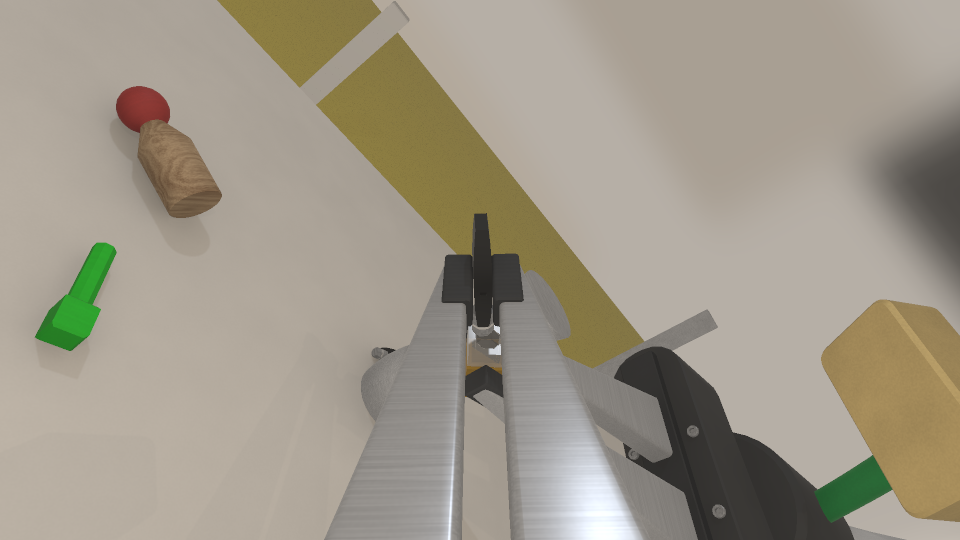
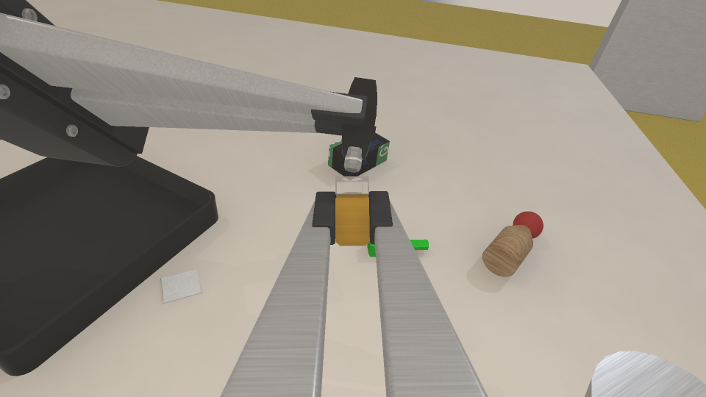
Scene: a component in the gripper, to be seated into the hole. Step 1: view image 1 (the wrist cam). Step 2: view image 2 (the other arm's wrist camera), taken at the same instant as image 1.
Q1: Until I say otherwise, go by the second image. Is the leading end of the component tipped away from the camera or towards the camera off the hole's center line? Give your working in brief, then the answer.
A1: Leading end at (351, 170)
30 mm back along its center line: (362, 96)
If it were straight, that would be at (351, 92)
The difference has a component of 3.1 px away from the camera
At about 0.99 px/mm, that's 3.1 / 0.99 = 3.1 mm
Its rear end leans asin(3.1 / 30) = 6° that way, so its leading end points towards the camera
Answer: Towards
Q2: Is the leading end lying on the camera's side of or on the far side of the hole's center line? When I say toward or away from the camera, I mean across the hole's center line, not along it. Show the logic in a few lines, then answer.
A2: The second image: leading end at (351, 170), hole at (352, 179)
The first image: leading end at (482, 330), hole at (488, 338)
Let g be the gap along the axis, d the offset away from the second image's camera, and s the offset to the right in the second image
s ≈ -0.1 mm
In the second image it looks 3.2 mm out along the axis: 0.99 g - 0.16 d = 3.2
In the first image it looks -1.9 mm across the axis (right is positive): -0.99 d - 0.15 s = -1.9
Solving: g = 3.5 mm, d = 1.9 mm
Answer: Far side
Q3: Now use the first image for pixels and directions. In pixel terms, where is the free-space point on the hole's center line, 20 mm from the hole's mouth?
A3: (495, 291)
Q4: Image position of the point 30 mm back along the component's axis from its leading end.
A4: (481, 243)
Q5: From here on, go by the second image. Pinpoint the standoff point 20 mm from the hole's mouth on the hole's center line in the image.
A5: (351, 125)
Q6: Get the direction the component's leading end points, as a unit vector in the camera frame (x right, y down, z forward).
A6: [-0.14, 0.97, -0.22]
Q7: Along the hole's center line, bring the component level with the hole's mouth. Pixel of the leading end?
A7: (352, 180)
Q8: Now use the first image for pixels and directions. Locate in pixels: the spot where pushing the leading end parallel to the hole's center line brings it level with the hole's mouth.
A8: (481, 338)
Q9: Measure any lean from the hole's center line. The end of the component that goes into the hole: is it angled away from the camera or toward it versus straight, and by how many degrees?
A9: Toward the camera, 7°
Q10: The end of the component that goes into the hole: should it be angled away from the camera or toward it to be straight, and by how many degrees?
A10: Away from the camera, 7°
